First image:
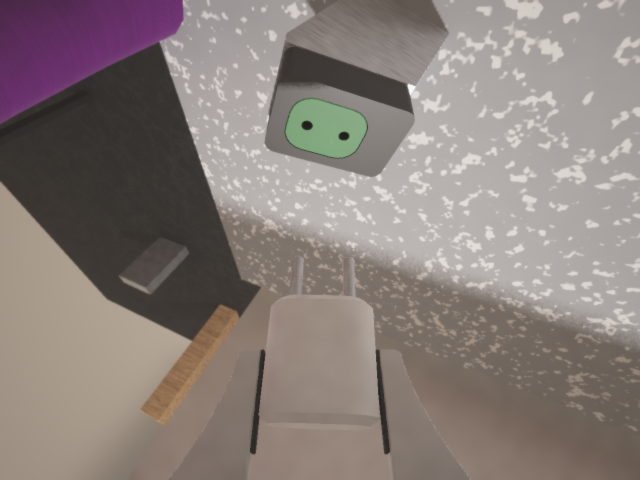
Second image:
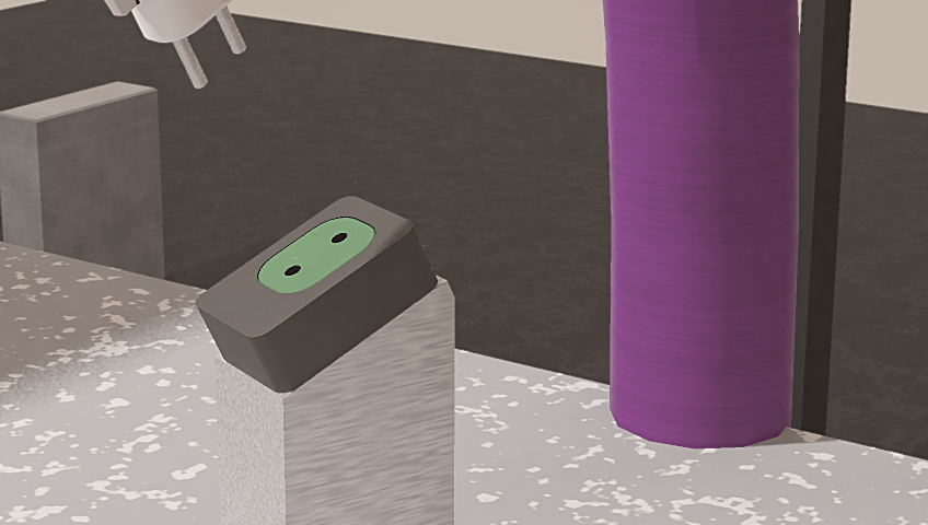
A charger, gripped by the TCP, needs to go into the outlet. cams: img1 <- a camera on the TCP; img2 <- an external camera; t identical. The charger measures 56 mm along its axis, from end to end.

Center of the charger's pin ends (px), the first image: (323, 258)
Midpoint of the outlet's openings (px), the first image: (325, 130)
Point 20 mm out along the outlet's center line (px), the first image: (324, 159)
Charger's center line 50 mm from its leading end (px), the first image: (319, 404)
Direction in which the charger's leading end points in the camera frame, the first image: [0.03, -0.83, 0.55]
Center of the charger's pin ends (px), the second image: (221, 68)
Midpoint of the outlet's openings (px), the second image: (316, 254)
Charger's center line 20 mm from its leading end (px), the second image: (194, 11)
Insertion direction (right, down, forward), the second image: [0.35, 0.80, 0.49]
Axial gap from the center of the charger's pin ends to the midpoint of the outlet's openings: 71 mm
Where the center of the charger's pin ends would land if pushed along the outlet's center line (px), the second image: (310, 254)
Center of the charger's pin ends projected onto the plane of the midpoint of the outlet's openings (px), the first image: (326, 134)

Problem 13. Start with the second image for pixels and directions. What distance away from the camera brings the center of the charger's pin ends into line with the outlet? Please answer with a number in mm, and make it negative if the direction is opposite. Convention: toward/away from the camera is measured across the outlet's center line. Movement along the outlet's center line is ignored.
-1

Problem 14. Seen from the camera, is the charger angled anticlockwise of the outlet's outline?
Yes

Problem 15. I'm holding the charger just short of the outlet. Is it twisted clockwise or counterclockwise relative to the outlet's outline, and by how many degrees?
Counterclockwise, 18.2 degrees.
